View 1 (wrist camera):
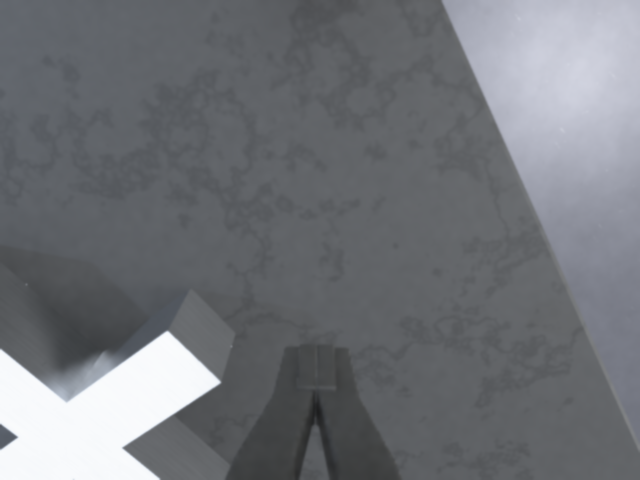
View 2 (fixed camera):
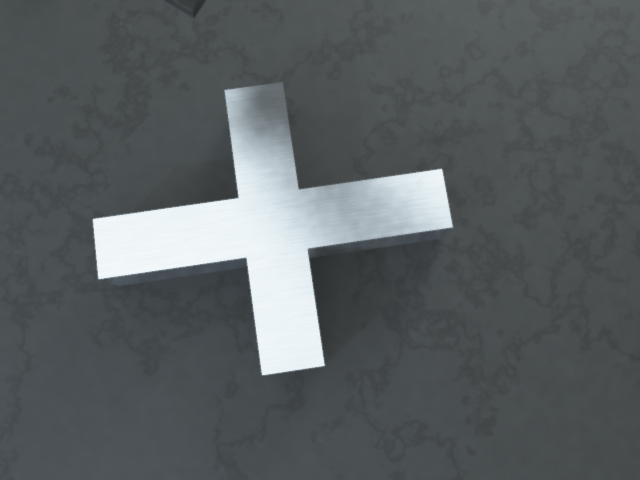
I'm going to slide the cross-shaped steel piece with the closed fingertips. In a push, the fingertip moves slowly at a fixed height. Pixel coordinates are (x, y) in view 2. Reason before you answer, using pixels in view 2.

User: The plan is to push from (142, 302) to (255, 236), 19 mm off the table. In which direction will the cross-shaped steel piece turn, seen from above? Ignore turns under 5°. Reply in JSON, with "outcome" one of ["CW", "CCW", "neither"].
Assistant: Center of mass: (275, 229)
Looking along the push, its line passes 1 mm left of the center of mass.
The fingertip meets that side 68° from head-on, so it slides along it, and the force ends up left of the center of mass.
That turns it clockwise.
Answer: {"outcome": "CW"}
